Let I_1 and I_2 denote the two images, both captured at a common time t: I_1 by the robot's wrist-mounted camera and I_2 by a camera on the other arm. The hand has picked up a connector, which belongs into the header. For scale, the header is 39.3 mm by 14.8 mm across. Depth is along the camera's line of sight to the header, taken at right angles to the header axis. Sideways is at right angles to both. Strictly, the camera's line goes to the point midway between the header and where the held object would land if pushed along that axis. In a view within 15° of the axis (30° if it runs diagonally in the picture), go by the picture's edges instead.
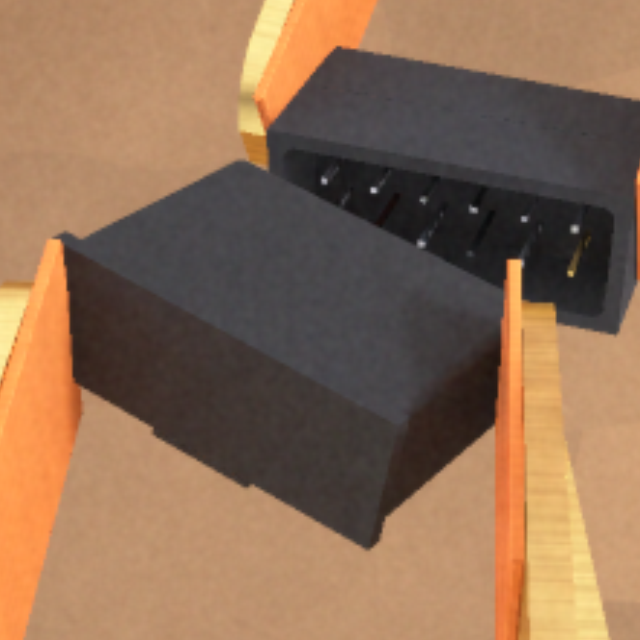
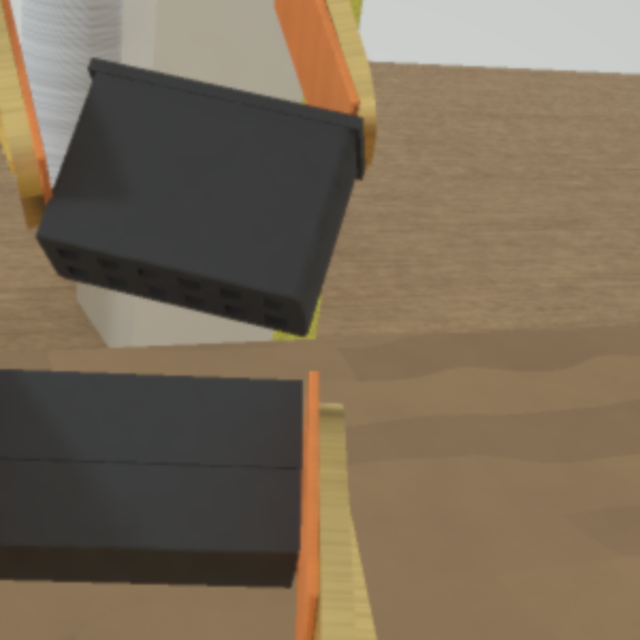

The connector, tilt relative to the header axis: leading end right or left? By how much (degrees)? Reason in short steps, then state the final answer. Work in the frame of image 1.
Leading end at [371, 285]
20 mm back along its center line: [261, 357]
If it were straight, that would be at [308, 388]
The difference has a component of 56.7 px left
At about 10.14 px/mm, that's 56.7 / 10.14 = 5.6 mm
Its back end leans asin(5.6 / 20) = 16° that way, so its leading end points right
Answer: 16° right
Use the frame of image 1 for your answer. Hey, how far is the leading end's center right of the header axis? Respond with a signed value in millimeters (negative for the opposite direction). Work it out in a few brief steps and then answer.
Leading end at [371, 285], header at [443, 233]
Gap along the axis ≈ 16.4 mm
Pushed straight in, it lands at [415, 212]
Its miss has a component of 34.6 px left
Scale that way ≈ 8.68 px/mm
Offset = 34.6 / 8.68 = 4.0 mm
Answer: -4.0
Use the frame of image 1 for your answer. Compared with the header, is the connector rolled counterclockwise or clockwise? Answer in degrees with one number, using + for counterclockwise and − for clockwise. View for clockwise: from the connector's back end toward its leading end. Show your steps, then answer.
Across its leading end, its midline runs from [227, 210] to [524, 364]
Matched to the header, that would run from [225, 231] to [529, 343]
So it's rolled about 8° clockwise
Answer: -8
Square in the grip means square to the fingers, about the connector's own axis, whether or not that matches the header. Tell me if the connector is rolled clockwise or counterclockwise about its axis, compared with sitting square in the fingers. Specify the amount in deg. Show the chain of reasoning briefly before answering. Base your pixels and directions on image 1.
Across its leading end, its midline runs from [227, 210] to [524, 364]
Square in the fingers, that would run from [225, 240] to [530, 333]
So it's rolled about 11° clockwise
Answer: 11° clockwise
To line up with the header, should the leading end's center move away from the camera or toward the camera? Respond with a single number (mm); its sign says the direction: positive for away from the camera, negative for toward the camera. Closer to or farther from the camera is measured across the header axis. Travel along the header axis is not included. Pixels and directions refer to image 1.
0.6
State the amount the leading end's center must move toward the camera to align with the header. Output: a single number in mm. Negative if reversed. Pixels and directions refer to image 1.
-0.6
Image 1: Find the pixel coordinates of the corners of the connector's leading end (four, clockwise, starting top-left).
[236, 154], [540, 307], [509, 418], [218, 264]
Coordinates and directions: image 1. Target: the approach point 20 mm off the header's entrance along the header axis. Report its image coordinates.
[391, 324]
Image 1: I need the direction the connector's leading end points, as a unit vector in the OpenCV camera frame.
[0.48, -0.39, 0.79]
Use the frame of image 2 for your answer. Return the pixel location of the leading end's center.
[173, 288]
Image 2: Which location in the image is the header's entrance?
[143, 400]
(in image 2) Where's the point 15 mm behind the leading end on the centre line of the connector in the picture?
[204, 195]
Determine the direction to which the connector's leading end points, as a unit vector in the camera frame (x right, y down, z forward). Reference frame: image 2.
[-0.28, 0.93, -0.24]
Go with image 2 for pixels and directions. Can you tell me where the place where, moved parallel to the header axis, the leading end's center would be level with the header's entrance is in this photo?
[168, 395]
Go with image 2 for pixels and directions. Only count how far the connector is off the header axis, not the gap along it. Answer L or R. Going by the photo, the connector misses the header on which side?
R
